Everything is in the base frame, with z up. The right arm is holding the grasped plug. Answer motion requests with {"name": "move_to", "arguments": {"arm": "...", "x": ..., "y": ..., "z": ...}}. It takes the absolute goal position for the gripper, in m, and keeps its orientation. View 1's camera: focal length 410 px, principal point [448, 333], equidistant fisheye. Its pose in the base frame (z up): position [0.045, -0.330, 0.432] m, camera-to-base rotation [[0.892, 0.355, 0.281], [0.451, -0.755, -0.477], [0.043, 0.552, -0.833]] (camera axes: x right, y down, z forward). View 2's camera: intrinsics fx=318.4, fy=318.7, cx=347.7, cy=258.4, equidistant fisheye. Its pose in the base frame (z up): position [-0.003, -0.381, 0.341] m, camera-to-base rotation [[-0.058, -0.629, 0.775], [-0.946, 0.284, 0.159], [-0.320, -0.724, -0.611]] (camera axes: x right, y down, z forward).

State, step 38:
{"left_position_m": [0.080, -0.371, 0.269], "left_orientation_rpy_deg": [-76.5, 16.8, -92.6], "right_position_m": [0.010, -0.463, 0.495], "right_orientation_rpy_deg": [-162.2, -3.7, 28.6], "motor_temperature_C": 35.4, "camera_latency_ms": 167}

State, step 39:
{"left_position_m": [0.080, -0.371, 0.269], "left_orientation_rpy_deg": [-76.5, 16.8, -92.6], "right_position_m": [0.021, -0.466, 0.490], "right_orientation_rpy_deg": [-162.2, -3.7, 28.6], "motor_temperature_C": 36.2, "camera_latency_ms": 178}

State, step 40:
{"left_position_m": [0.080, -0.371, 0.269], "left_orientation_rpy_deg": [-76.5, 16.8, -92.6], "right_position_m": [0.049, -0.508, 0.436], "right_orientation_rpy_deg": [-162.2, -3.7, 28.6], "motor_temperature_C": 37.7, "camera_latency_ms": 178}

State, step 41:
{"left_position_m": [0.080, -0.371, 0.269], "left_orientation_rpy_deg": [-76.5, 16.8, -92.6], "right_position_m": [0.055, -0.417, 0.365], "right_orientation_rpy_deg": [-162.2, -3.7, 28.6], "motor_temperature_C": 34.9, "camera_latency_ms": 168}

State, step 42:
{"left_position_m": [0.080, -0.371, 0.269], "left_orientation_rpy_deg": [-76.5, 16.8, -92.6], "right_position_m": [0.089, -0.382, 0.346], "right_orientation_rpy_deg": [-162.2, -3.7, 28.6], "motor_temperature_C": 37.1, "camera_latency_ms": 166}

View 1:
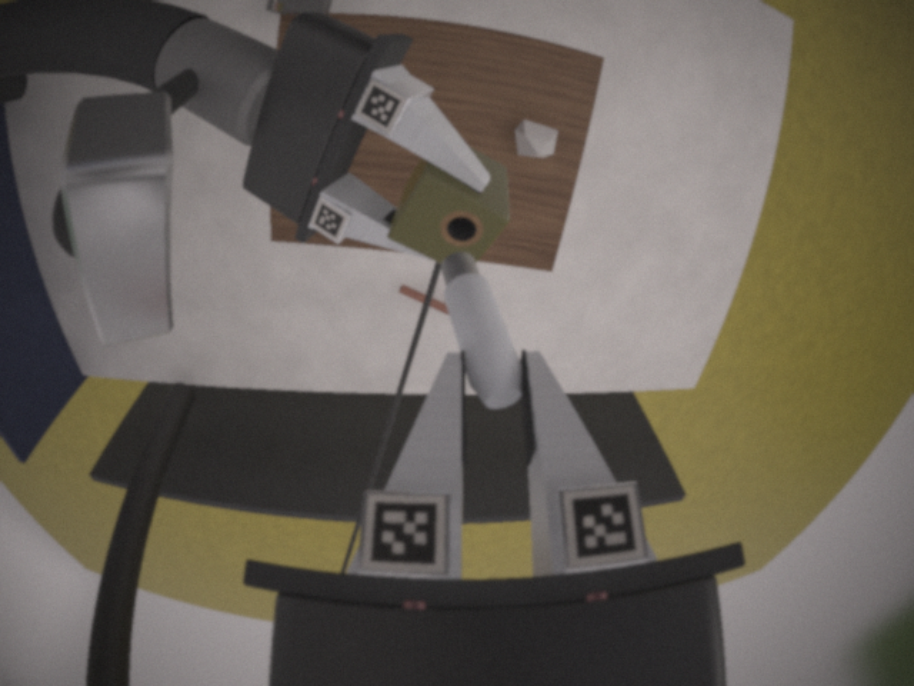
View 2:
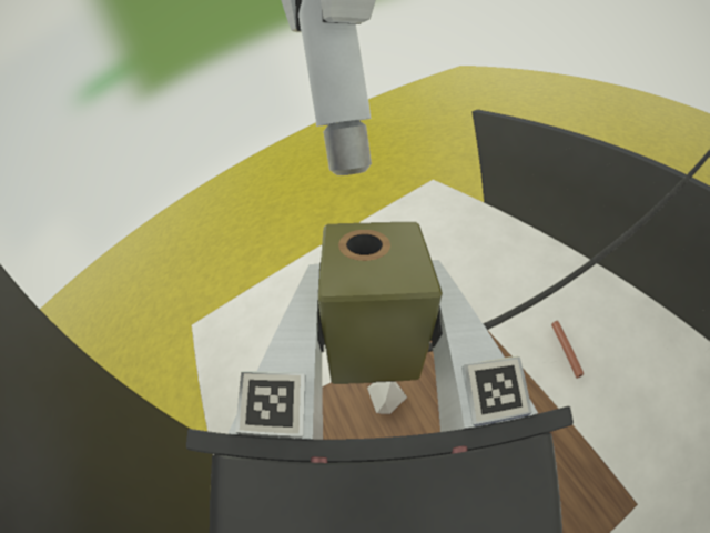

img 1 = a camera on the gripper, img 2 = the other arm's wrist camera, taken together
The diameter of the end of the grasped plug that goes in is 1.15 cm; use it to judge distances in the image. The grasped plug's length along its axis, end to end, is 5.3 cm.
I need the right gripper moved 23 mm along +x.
{"name": "move_to", "arguments": {"arm": "right", "x": 0.112, "y": -0.382, "z": 0.346}}
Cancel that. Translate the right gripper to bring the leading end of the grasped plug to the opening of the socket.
{"name": "move_to", "arguments": {"arm": "right", "x": 0.091, "y": -0.378, "z": 0.320}}
